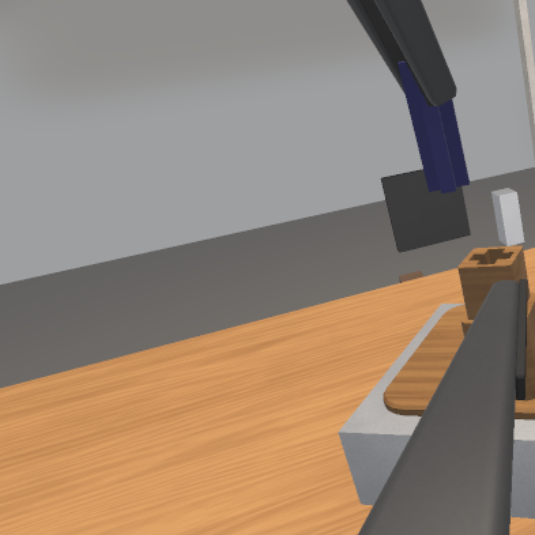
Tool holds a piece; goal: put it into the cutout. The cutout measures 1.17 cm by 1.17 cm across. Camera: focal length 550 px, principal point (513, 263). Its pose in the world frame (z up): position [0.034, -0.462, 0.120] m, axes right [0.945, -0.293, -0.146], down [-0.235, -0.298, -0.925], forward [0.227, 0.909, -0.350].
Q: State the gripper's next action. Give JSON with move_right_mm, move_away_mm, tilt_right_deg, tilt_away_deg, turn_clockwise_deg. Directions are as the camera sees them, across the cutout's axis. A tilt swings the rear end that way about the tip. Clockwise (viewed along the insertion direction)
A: {"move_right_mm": 7.4, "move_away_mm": 2.9, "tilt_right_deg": 2, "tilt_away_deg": 5, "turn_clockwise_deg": 18}
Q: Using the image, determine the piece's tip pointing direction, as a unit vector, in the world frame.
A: [0.04, 0.07, -1.00]
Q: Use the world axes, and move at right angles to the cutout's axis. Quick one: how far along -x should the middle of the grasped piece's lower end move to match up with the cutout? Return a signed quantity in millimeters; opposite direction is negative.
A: -7.8
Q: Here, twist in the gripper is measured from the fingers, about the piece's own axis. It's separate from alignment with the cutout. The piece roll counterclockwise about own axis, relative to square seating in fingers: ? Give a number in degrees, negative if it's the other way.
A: -19
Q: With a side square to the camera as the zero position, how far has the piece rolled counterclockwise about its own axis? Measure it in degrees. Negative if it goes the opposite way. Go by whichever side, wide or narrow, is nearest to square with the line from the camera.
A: -5
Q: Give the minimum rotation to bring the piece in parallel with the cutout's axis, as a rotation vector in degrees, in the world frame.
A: [-4, 2, 0]
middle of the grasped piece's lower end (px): (449, 186)
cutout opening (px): (491, 256)
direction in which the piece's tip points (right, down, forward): [0.17, 0.89, 0.42]
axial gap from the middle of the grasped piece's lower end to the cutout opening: 21.5 mm
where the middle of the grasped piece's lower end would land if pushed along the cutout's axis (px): (464, 264)
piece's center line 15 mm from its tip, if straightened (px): (437, 126)
